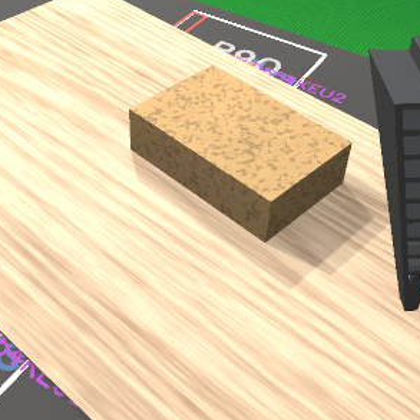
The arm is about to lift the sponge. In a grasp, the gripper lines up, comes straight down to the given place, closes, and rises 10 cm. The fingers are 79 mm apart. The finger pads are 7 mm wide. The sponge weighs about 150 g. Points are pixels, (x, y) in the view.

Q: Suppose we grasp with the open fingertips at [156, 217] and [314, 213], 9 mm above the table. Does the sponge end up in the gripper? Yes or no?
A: No
